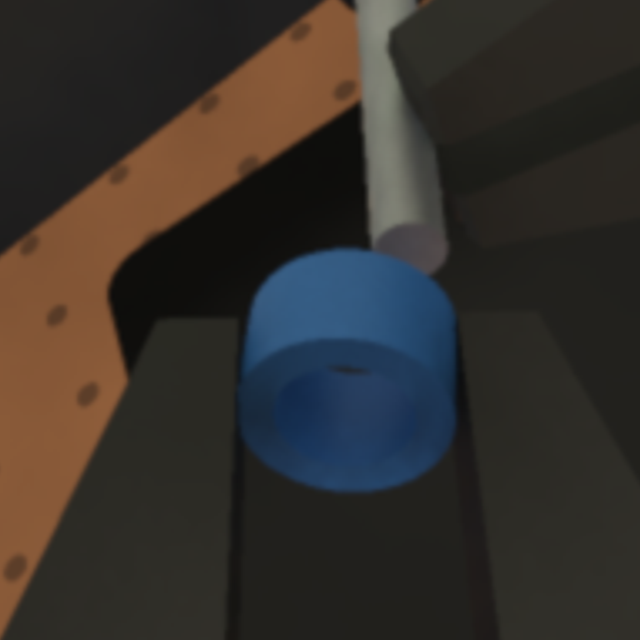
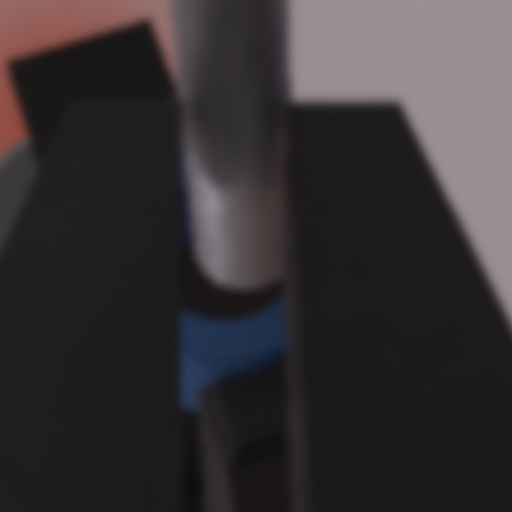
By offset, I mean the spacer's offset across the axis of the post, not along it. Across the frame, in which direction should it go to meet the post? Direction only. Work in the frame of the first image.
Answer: right

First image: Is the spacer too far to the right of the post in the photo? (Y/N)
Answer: N

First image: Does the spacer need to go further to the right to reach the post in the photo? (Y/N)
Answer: Y

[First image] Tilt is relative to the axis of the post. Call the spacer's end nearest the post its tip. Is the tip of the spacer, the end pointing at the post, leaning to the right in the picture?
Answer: Yes

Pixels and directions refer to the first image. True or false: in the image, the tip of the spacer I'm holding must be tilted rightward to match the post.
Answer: False
